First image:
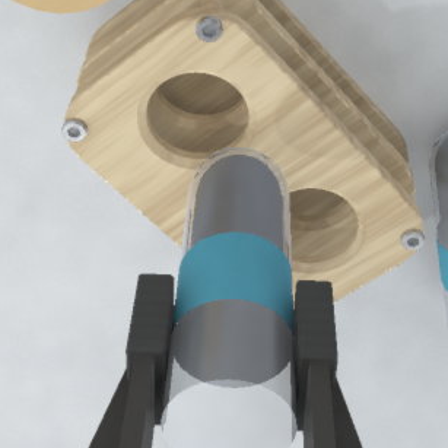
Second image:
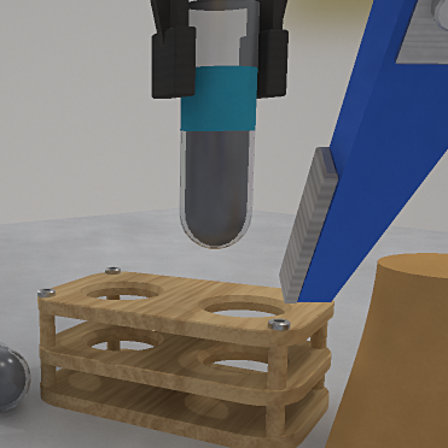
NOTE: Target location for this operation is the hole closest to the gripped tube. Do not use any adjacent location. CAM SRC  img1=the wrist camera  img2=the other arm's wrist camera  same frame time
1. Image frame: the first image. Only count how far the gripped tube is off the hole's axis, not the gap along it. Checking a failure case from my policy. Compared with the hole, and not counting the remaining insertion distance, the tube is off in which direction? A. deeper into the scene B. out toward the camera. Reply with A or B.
B

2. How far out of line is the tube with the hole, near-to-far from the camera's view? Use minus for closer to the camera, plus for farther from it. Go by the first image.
-1 mm

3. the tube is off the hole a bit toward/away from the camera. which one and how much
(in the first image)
toward, 1 mm

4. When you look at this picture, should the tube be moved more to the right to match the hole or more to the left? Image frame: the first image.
left

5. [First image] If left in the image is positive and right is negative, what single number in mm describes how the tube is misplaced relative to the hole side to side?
-10 mm

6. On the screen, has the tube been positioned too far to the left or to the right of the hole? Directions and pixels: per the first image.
It has been positioned too far to the right.
